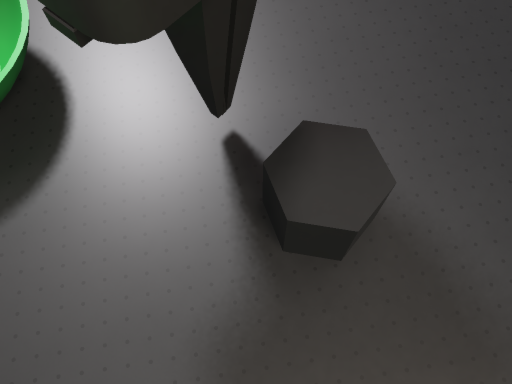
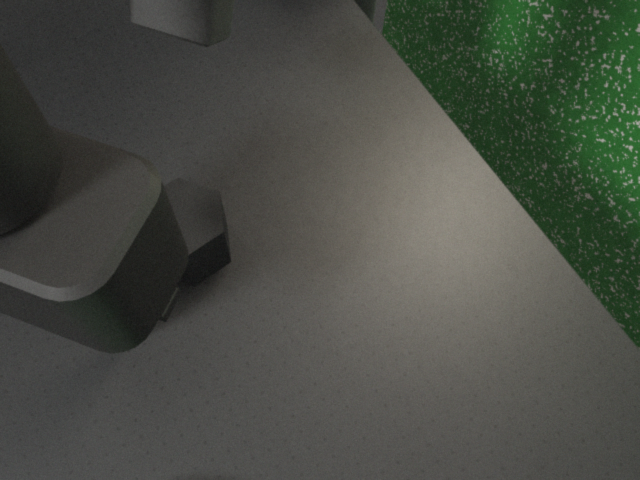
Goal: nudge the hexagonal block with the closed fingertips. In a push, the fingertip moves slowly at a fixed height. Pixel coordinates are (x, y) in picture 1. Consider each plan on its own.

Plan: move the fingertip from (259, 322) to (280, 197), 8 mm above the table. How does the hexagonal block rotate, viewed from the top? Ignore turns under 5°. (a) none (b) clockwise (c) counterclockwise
b

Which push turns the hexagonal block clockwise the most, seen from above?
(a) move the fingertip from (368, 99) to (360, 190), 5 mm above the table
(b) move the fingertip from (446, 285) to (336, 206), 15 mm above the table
(a)

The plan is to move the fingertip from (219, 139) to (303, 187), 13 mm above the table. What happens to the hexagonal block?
It slides along with almost no turn.

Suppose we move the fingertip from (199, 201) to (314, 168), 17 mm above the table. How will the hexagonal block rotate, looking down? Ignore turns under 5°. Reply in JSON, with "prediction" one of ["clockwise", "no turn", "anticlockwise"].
{"prediction": "clockwise"}

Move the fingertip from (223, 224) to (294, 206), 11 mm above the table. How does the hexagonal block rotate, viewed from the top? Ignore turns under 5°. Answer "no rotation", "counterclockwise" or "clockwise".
no rotation
